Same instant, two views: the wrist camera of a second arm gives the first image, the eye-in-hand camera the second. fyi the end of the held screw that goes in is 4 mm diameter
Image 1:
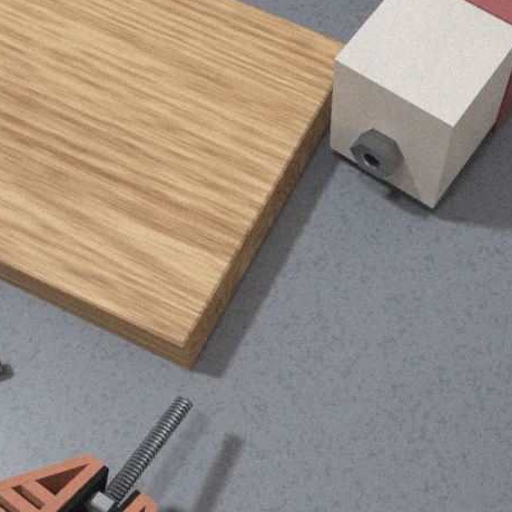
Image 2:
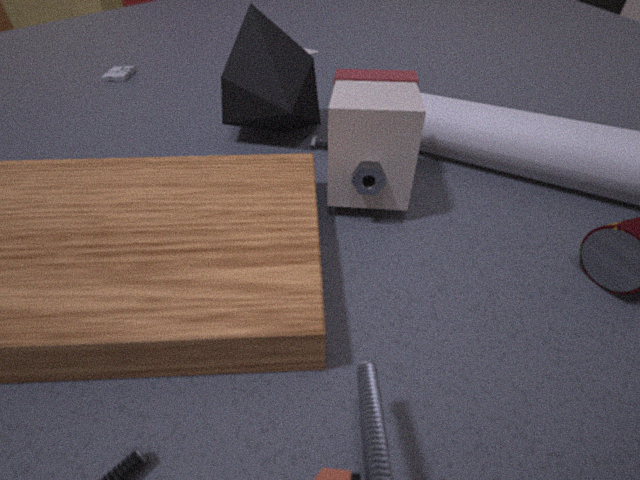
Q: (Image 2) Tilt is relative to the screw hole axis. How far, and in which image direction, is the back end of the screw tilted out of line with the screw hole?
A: 5° to the right
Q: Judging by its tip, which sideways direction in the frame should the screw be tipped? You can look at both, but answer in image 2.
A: Right
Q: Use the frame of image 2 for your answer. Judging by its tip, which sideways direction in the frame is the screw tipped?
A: Left
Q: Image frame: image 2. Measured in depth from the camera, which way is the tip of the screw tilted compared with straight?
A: Away from the camera
